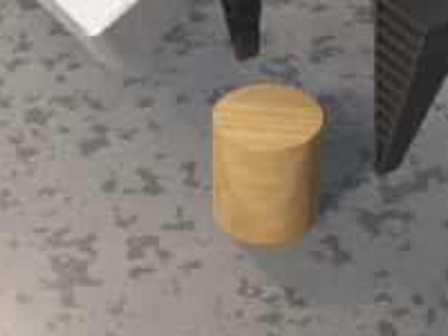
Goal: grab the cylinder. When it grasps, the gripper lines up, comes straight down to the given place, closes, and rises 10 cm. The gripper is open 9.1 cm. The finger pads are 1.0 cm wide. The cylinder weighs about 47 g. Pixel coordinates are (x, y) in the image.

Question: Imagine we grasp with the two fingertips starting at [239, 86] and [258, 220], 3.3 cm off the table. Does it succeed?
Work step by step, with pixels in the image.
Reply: Way in: clear.
The fingers overlap it by 1.7 cm from their tips.
Width at the pads: 4.3 cm
Once gripped, the pads press on it about 5° from head-on.
Weight: about 47 g
Center of mass: [266, 164], 0.7 cm horizontally from the middle of where it's gripped
The pads can hold that.
Answer: Yes.
